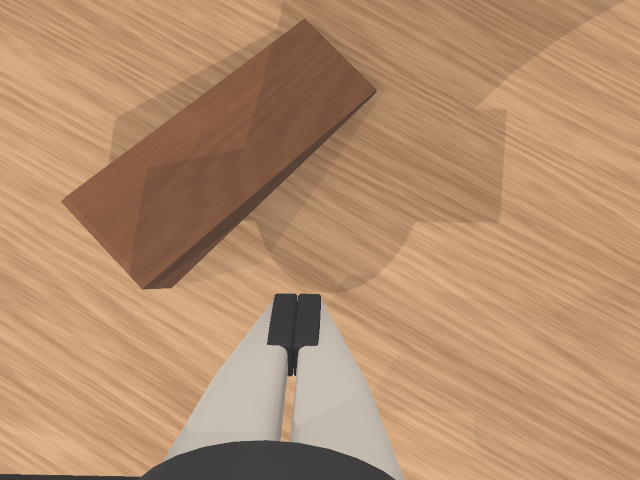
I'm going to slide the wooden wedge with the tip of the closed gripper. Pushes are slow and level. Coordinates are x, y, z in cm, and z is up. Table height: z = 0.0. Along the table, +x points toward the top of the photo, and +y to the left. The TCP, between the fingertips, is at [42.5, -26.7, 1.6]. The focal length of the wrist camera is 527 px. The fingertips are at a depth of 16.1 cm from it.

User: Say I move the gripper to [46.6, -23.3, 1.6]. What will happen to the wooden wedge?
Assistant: It slides, and turns clockwise by about 20° (seen from above).
